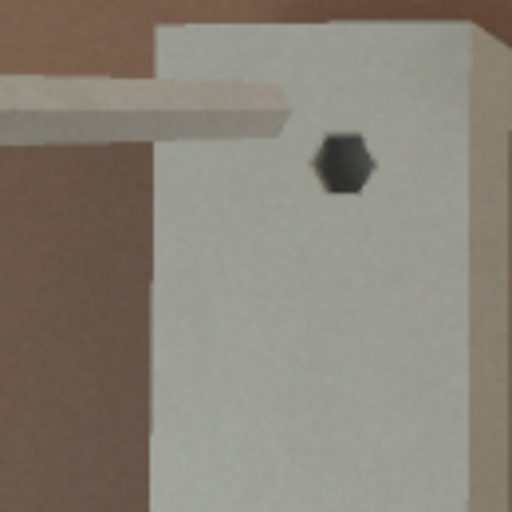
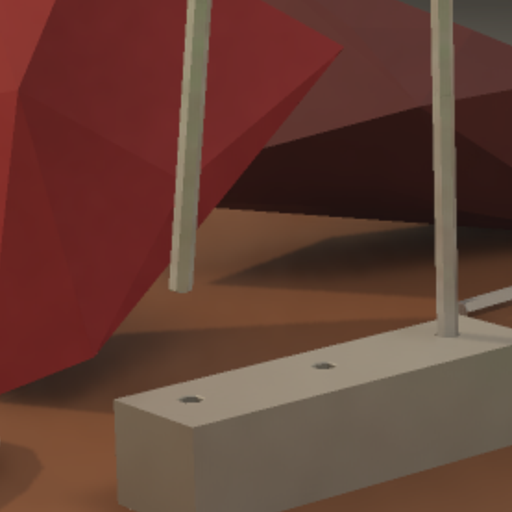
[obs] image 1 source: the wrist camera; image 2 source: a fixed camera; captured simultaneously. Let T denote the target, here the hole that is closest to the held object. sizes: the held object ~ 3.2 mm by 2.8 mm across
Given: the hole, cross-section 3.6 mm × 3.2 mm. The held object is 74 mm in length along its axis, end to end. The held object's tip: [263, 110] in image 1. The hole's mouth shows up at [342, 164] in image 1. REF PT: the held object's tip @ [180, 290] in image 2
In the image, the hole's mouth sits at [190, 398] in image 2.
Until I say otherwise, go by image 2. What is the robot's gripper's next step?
Swing the held object's back end 6° left, pivoting on its tip. Shift the held object 0.09 cm right and 0.17 cm farther from the camera. Then slide it straight in.

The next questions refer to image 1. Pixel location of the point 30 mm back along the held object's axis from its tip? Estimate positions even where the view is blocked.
[62, 110]

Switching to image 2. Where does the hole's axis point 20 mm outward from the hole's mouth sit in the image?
[185, 257]

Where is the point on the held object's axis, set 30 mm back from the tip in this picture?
[194, 72]

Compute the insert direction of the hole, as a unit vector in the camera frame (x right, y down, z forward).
[0.04, 0.98, 0.18]

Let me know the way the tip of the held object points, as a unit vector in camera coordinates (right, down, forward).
[-0.06, 0.98, 0.17]

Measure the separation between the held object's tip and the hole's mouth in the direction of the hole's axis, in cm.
1.58 cm

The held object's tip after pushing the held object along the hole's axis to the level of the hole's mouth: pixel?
[184, 402]

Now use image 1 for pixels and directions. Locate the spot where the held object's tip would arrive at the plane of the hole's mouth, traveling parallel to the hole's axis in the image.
[328, 134]

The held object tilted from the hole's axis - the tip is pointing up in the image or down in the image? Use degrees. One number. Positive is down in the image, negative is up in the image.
-5
